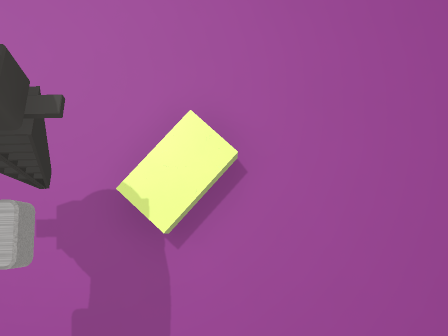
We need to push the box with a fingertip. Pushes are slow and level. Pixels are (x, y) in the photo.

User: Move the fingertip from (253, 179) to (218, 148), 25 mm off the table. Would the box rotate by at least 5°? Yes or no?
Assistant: Yes
